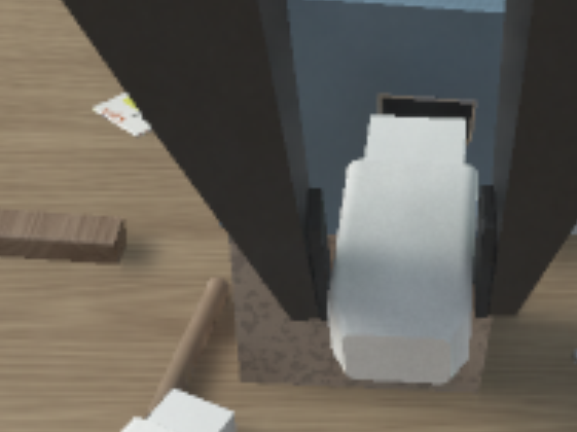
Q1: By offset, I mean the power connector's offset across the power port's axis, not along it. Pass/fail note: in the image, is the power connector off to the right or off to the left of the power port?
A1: Off to the left
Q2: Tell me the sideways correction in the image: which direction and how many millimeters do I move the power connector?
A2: Right, 1 mm
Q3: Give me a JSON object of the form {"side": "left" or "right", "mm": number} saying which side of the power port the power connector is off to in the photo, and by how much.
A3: {"side": "left", "mm": 1}
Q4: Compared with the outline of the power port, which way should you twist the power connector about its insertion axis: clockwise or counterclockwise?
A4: Twist it clockwise.
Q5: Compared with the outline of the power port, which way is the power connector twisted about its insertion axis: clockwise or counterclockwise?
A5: It's twisted counterclockwise.
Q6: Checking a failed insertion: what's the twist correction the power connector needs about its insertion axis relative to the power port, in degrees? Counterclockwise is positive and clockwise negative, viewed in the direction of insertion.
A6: -5°
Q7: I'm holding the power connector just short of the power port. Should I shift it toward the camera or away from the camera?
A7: I should shift it away from the camera.
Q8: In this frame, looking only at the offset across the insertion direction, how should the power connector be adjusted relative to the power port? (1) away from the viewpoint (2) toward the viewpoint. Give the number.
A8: 1
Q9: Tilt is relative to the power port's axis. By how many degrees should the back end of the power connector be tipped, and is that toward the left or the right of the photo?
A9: 5°, toward the right.
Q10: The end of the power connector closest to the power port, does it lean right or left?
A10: It leans right.
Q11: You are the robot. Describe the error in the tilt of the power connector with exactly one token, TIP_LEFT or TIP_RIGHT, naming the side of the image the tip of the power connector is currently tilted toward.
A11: TIP_RIGHT
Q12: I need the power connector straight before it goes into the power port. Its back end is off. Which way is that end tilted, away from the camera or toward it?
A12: Away from the camera.
